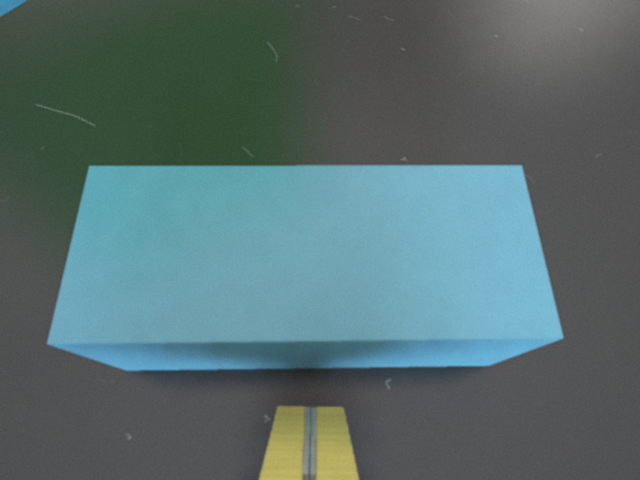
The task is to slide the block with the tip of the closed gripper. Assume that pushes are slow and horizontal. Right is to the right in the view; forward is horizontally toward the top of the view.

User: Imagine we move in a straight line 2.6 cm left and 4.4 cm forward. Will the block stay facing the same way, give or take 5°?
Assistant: No.
